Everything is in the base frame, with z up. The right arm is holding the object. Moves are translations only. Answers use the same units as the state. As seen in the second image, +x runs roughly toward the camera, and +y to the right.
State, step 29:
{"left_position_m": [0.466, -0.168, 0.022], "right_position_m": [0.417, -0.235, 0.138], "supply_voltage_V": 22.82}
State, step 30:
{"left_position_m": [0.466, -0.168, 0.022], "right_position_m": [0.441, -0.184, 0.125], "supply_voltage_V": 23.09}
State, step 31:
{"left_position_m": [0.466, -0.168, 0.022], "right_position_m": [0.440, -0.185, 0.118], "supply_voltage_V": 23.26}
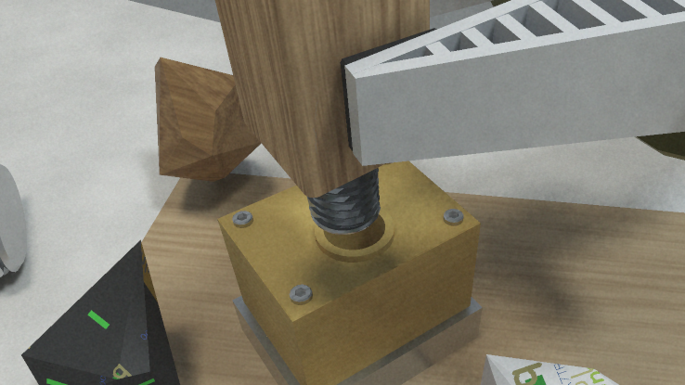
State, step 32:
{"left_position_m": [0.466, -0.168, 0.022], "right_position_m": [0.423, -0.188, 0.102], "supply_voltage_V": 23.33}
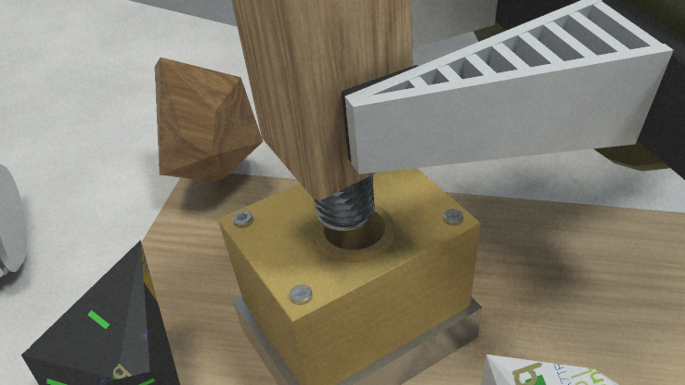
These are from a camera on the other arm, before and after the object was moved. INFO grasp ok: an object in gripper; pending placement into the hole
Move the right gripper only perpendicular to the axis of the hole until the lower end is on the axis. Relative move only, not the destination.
[-0.001, 0.002, 0.000]
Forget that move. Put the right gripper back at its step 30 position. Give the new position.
[0.441, -0.184, 0.125]
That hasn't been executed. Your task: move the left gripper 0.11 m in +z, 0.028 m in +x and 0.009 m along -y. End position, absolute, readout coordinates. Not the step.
[0.494, -0.177, 0.132]
